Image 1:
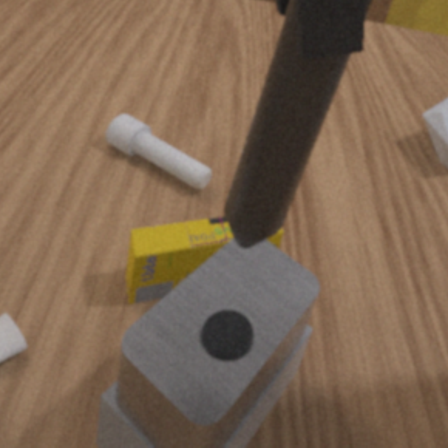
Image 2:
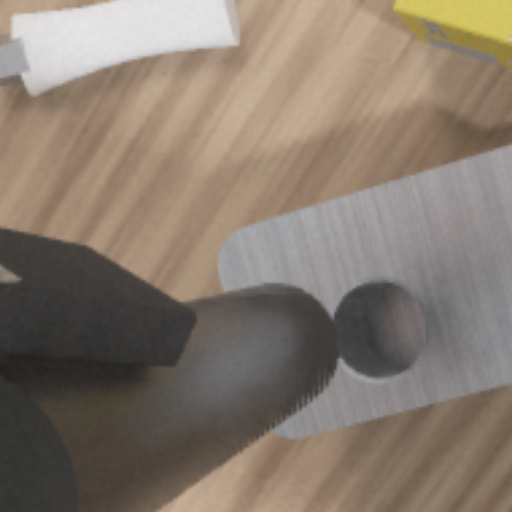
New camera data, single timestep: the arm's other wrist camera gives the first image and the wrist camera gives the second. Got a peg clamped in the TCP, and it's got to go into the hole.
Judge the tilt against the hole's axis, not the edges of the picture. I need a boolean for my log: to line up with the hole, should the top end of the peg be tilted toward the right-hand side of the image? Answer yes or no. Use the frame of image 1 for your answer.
no
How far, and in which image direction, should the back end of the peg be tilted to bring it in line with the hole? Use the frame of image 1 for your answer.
4° to the left
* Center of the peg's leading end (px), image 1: [245, 238]
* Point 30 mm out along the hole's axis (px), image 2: [344, 336]
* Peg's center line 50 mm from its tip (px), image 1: [284, 128]
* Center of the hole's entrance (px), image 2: [377, 330]
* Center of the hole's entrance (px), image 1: [228, 332]
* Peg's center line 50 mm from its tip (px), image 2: [203, 380]
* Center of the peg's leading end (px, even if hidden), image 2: [295, 339]
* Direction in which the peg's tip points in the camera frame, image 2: [0.15, -0.18, 0.97]
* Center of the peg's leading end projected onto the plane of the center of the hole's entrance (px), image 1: [221, 334]
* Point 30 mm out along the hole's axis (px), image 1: [241, 282]
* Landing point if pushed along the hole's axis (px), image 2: [364, 326]
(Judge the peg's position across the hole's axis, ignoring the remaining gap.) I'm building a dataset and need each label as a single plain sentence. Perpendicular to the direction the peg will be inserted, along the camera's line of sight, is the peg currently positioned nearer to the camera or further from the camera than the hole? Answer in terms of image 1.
It is positioned nearer to the camera.
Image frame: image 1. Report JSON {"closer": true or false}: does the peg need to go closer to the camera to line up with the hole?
{"closer": false}
